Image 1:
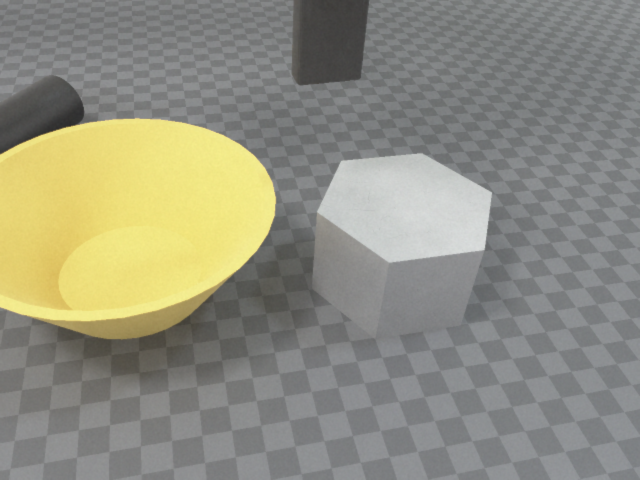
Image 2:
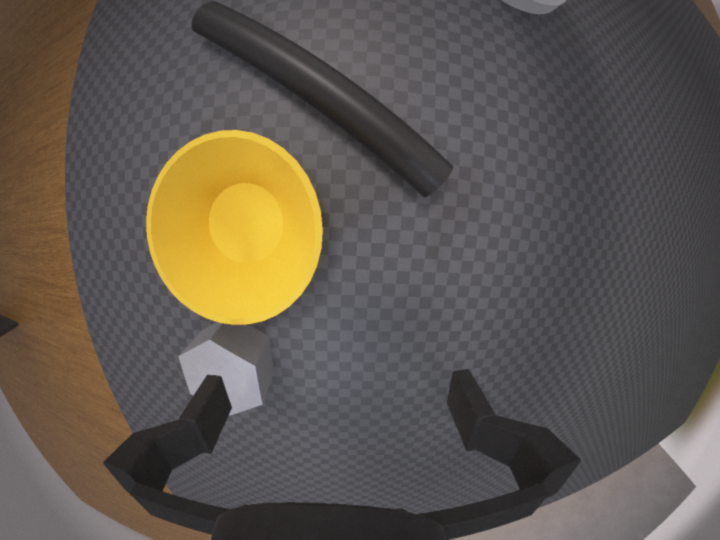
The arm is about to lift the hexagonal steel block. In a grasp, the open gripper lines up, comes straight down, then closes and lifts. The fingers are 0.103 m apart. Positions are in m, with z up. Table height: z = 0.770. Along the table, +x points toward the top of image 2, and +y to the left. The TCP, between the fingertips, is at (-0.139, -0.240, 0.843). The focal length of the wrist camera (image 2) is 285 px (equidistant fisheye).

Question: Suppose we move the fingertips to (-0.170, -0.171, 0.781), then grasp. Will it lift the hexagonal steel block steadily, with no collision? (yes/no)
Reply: yes
